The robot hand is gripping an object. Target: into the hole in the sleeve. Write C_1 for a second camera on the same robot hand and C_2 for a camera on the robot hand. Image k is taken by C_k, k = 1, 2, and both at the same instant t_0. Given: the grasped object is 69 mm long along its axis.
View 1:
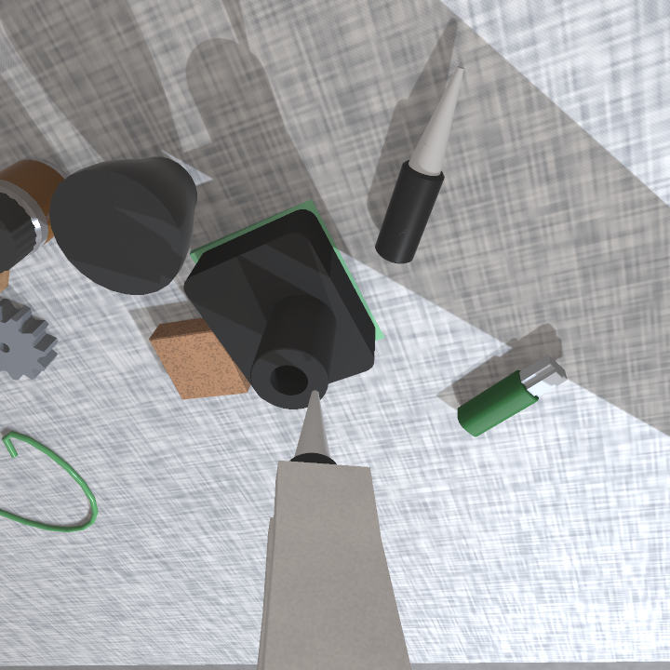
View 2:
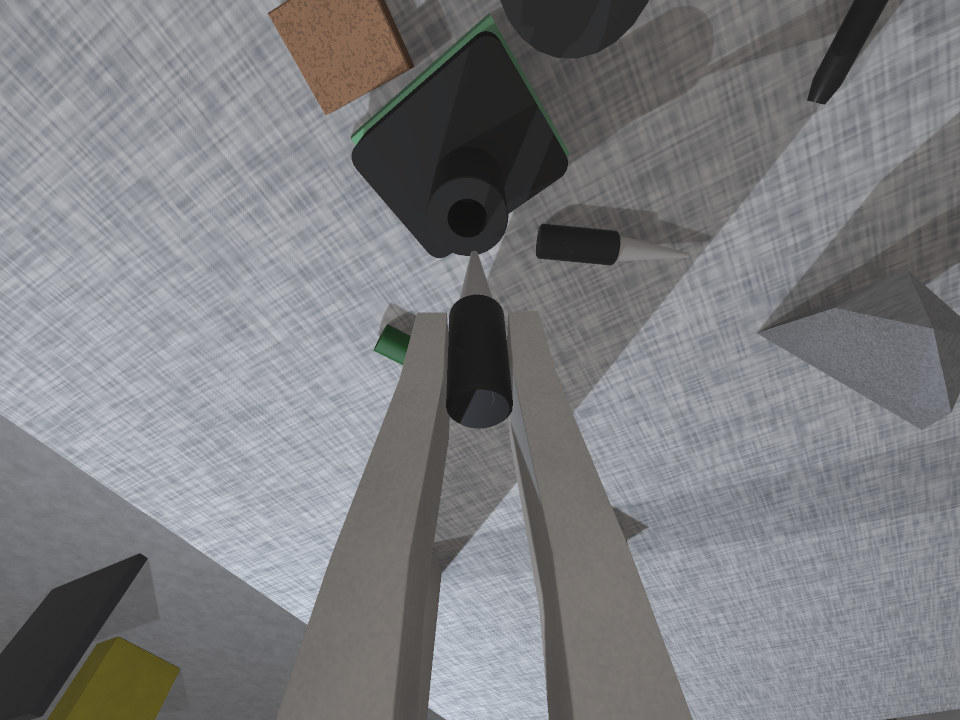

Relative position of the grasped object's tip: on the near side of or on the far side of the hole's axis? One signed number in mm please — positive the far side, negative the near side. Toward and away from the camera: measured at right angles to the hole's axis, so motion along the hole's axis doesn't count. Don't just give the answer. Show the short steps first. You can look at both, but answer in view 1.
View 1: tip at (315, 393), hole at (289, 380)
View 2: tip at (474, 253), hole at (467, 218)
Let g be the gap along the axis, d the offset away from view 1's camera, and s the offset to the right in view 1
s ≈ 9.5 mm
In view 1 it looks 2.0 mm out along the axis: 0.65 g + 0.76 d - 0.03 s = 2.0
In view 2 it looks 2.6 mm across the axis (right is positive): -1.0 d + 0.01 s = 2.6
Solving: g = 6.4 mm, d = -2.5 mm
So: -2.5
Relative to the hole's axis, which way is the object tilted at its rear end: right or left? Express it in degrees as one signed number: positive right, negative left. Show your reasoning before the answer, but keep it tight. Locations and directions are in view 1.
Tip at (315, 393)
20 mm back along its center line: (313, 435)
If it were straight, that would be at (307, 435)
The difference has a component of 5.7 px right
At about 3.28 px/mm, that's 5.7 / 3.28 = 1.7 mm
Its rear end leans asin(1.7 / 20) = 5° that way, so its tip points left
So: 5
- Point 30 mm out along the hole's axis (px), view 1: (273, 443)
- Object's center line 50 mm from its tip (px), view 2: (477, 354)
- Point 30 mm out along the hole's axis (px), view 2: (466, 259)
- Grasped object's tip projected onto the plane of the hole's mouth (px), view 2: (474, 245)
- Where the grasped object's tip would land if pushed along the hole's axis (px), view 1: (317, 380)
